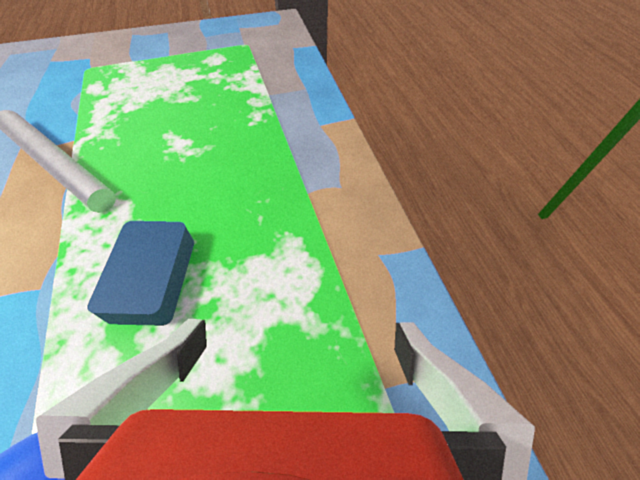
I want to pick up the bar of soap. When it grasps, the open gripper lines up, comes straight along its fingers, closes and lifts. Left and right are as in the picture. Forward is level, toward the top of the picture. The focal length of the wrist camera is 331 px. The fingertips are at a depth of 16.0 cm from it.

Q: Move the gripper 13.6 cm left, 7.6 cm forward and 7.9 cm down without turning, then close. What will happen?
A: It's held firmly, and lifts cleanly.

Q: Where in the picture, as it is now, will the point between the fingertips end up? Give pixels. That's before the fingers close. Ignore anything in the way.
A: [139, 272]

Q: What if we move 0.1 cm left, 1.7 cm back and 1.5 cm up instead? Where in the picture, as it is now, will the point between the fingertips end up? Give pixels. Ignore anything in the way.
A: [294, 363]

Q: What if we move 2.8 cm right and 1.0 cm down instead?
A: [355, 340]
